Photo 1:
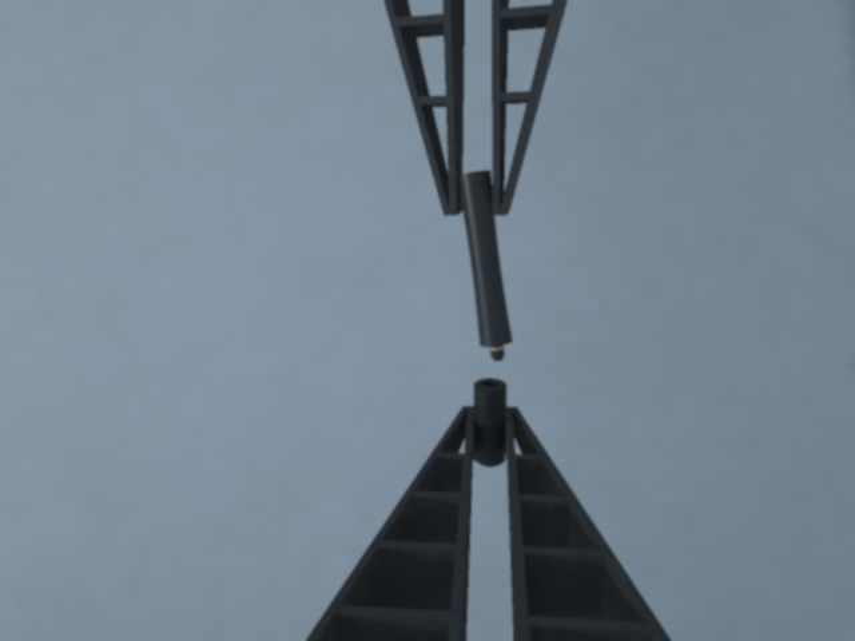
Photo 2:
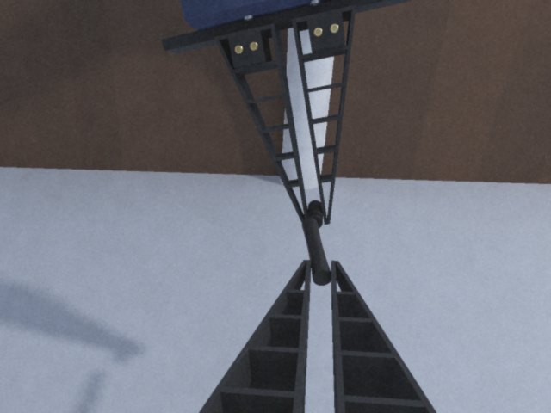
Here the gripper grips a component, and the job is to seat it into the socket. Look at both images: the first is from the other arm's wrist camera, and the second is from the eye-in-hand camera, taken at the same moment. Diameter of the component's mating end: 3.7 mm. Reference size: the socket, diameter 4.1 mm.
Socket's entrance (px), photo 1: x=490, y=383
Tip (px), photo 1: x=498, y=360
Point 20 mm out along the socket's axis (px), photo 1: x=490, y=315
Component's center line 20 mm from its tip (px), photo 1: x=488, y=285
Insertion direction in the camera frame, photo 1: [0.03, 0.96, 0.29]
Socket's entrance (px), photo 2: x=314, y=222
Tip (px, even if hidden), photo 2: x=308, y=220
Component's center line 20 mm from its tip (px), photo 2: x=313, y=241
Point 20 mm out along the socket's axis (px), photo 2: x=313, y=239
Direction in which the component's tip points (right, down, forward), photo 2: [-0.04, -0.49, 0.87]
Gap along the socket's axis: 9.5 mm
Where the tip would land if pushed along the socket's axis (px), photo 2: x=309, y=213
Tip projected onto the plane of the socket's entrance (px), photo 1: x=498, y=393
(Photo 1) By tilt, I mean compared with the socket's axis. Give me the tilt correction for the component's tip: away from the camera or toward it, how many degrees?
Away from the camera, 7°
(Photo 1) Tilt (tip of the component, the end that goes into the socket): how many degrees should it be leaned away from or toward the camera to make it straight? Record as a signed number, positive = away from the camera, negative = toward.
7°
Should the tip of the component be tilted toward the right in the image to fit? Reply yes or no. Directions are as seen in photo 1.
no
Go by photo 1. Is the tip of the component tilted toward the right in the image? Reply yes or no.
yes
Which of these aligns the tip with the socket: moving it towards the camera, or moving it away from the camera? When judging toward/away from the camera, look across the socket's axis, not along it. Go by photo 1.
Away
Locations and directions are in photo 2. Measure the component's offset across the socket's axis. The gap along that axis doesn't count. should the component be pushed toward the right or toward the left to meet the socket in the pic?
toward the right
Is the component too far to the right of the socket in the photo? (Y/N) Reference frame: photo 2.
N
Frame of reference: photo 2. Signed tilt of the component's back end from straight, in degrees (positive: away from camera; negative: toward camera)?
+6°
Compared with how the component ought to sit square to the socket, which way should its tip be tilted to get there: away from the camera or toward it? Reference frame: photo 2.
Away from the camera
